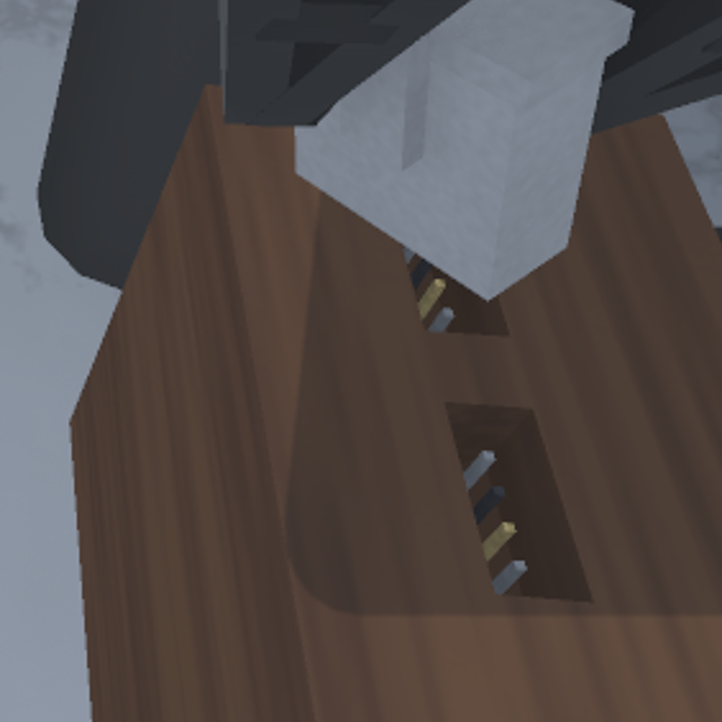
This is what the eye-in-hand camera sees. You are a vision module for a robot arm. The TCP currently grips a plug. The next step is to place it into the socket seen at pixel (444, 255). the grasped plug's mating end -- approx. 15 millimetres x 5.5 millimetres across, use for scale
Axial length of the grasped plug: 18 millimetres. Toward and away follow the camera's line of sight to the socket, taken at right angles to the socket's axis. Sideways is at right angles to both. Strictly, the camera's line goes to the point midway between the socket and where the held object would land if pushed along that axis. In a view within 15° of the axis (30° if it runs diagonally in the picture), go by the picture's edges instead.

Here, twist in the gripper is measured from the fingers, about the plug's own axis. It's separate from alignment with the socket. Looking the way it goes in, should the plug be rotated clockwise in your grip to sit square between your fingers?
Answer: Yes
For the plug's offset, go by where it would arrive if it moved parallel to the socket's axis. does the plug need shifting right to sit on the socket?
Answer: yes
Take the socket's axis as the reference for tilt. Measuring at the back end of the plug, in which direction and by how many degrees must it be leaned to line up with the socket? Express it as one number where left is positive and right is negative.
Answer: -17°
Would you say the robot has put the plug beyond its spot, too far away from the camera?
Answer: No
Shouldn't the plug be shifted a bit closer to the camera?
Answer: No
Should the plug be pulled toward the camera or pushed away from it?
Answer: pushed
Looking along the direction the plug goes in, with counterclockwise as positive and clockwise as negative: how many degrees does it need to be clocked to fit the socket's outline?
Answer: -34°
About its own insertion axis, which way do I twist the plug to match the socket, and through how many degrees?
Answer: Clockwise, through 34 degrees.
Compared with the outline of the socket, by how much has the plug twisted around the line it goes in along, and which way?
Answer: Anticlockwise, 34°.
